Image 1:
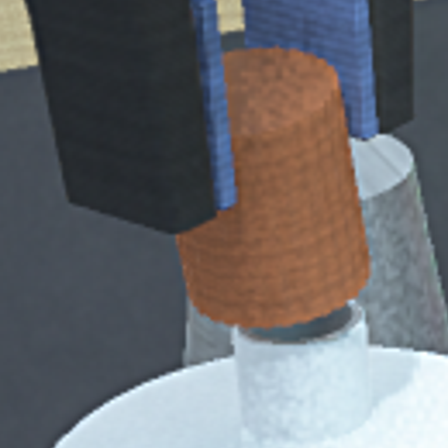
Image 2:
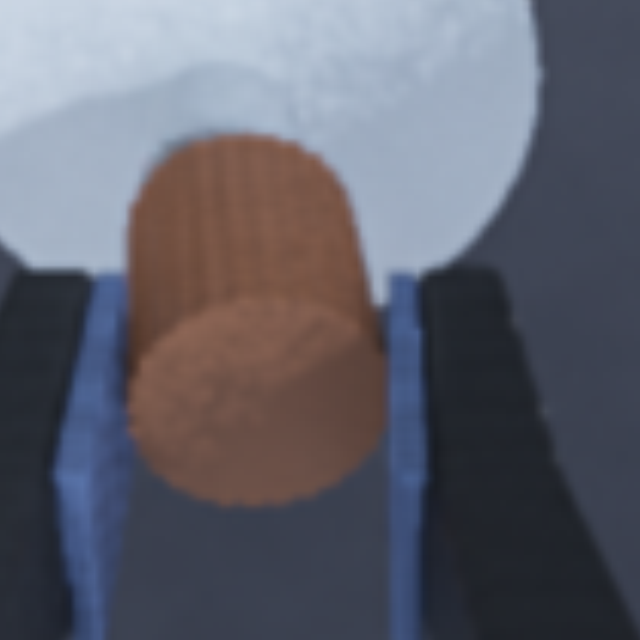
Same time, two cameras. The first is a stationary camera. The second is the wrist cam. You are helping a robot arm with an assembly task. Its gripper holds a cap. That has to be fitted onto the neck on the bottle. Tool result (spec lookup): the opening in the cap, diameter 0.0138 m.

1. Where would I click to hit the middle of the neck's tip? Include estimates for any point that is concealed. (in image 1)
[298, 316]
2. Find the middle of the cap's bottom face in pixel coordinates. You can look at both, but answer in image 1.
[280, 280]
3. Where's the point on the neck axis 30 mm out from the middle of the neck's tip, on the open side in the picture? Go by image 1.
[271, 19]
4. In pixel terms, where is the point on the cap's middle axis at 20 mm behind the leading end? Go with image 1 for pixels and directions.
[243, 91]
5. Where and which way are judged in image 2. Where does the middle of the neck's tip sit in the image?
[217, 196]
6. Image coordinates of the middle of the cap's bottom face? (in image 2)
[240, 229]
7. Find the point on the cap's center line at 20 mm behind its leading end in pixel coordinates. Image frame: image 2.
[261, 405]
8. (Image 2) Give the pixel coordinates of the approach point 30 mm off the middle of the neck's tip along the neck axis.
[184, 465]
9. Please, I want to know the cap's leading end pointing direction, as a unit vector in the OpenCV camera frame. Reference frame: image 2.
[-0.11, -0.46, 0.88]
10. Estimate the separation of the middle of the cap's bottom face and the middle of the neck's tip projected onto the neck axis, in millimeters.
4.7 mm
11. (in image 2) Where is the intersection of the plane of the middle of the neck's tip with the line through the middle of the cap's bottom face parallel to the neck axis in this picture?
[243, 195]
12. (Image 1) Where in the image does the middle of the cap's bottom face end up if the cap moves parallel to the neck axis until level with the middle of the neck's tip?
[284, 324]
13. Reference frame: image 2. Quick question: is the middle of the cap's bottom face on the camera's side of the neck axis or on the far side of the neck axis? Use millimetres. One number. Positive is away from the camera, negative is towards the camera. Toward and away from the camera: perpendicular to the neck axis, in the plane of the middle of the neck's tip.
-0.4
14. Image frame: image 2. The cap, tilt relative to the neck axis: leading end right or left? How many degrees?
left, 7.0°
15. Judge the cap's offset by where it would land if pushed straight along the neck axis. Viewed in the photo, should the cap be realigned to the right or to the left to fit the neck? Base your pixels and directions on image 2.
Left
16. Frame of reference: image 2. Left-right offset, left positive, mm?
-2.1 mm
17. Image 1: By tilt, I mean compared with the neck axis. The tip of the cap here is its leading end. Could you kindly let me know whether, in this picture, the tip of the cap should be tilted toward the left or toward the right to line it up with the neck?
The tip should be tilted toward the left.
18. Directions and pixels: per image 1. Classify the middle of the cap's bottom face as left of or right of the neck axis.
left
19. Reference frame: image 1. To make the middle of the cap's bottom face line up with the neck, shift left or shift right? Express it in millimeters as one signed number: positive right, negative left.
1.4
